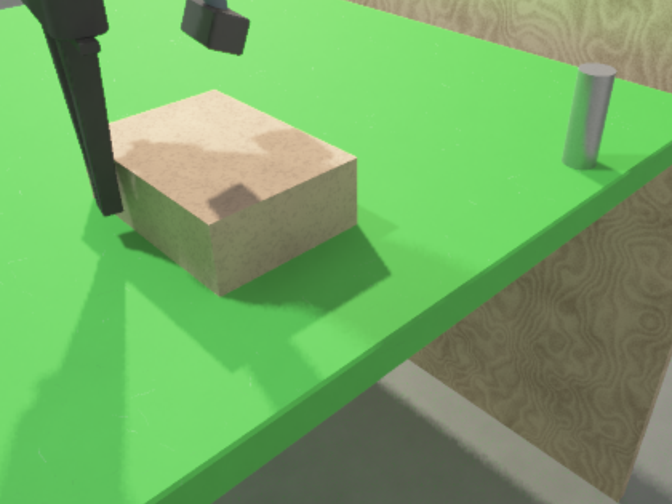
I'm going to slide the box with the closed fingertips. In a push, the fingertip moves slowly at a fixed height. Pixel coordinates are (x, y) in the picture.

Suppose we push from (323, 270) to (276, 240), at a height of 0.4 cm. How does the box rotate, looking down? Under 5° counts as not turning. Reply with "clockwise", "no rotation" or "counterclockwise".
no rotation
